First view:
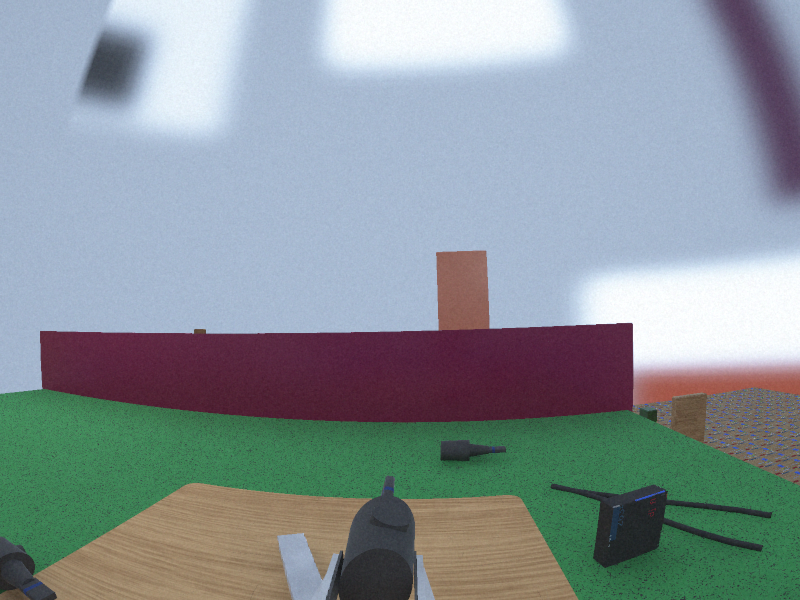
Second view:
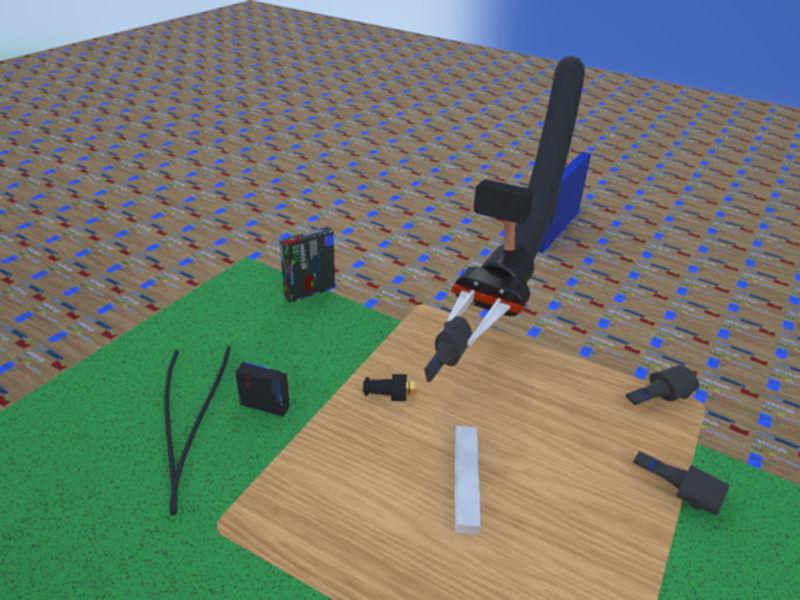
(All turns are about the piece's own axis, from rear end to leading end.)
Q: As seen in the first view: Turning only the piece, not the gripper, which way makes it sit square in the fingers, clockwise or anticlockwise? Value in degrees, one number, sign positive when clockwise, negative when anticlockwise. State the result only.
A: -16
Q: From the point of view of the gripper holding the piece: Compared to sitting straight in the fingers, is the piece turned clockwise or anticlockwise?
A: Clockwise
